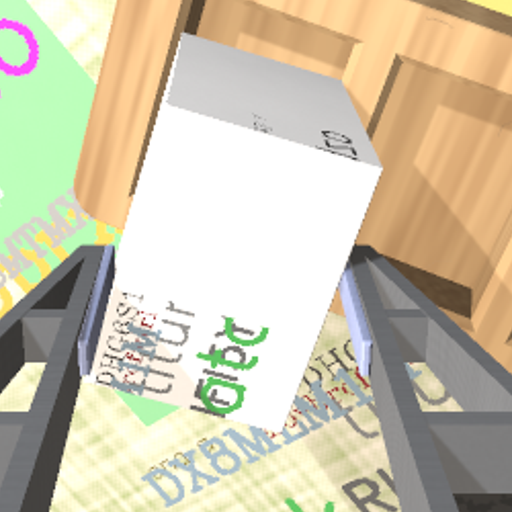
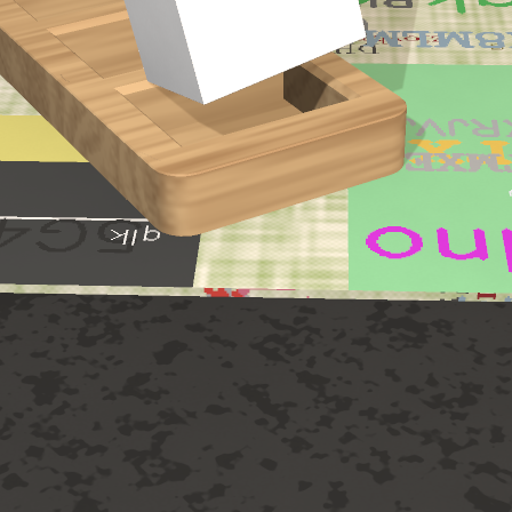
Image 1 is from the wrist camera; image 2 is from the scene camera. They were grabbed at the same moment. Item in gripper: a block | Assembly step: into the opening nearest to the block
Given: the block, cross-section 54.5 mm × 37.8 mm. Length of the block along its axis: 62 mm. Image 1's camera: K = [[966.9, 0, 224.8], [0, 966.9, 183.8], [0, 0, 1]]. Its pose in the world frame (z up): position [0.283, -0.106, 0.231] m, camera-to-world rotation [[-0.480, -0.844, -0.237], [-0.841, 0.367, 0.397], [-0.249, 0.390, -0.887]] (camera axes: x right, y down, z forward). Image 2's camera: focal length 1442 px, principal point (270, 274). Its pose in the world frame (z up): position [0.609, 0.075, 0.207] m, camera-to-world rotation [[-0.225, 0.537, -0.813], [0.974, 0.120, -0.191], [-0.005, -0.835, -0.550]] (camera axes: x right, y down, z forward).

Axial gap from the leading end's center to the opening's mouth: 8 mm
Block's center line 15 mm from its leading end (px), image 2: (243, 11)
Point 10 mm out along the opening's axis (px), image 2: (236, 61)
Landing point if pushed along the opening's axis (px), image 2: (255, 85)
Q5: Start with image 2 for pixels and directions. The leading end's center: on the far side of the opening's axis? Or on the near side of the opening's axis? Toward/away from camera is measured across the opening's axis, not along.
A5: Far side
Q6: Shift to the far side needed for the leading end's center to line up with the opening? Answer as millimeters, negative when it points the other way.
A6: -5
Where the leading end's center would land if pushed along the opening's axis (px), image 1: (235, 152)
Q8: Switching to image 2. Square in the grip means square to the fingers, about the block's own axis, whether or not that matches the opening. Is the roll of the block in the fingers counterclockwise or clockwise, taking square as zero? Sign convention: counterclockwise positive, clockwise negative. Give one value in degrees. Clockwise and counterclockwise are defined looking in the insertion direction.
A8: -17
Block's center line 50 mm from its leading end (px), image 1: (227, 251)
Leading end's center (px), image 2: (255, 60)
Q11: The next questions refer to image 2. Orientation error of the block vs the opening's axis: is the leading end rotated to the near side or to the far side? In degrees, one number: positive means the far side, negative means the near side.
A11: -7
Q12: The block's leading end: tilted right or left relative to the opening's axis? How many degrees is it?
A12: Right, 13 degrees
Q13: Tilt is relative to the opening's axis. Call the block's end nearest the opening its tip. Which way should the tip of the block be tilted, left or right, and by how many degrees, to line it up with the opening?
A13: Left, 13 degrees
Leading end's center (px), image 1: (227, 165)
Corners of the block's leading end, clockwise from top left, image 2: (147, 81), (300, 19), (366, 37), (204, 105)
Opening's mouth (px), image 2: (237, 92)
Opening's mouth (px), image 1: (238, 125)
